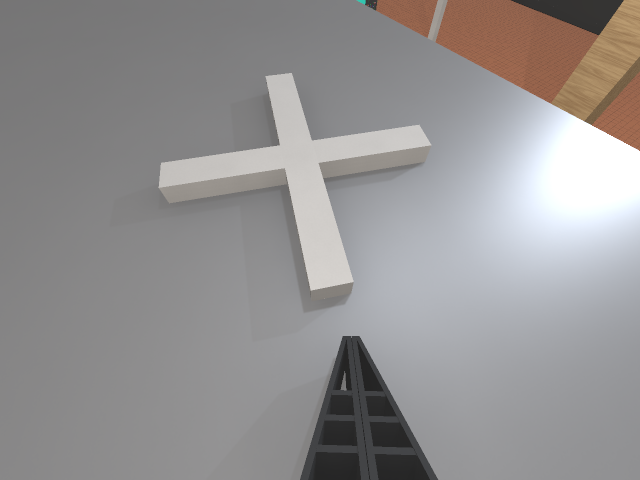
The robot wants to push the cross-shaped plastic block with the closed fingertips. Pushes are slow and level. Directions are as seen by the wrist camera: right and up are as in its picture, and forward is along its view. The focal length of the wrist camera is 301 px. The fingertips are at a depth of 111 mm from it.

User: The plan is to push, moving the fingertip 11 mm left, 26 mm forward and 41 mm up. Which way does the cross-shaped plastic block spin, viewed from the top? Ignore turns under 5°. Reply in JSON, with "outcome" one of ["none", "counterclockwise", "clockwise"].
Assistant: {"outcome": "none"}
